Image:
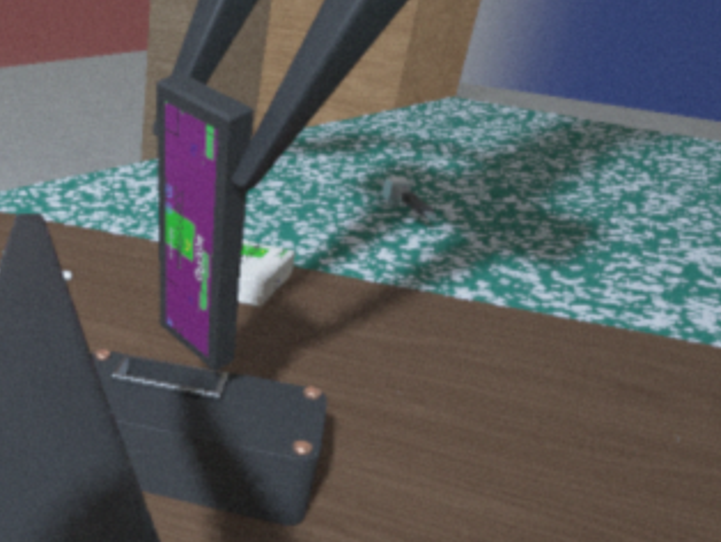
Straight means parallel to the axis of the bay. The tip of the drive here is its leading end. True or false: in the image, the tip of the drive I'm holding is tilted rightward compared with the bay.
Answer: True
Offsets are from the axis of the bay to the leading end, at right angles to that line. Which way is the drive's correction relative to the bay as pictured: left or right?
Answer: Left
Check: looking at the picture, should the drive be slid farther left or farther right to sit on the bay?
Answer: Farther left
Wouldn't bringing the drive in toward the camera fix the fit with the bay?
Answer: Yes
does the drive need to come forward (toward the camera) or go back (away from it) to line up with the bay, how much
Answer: forward, 2.9 mm
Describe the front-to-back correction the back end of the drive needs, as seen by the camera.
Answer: Leaning away from the camera
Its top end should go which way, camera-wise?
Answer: Away from the camera.
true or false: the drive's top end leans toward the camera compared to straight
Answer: true
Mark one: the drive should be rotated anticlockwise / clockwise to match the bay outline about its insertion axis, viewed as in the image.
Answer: anticlockwise
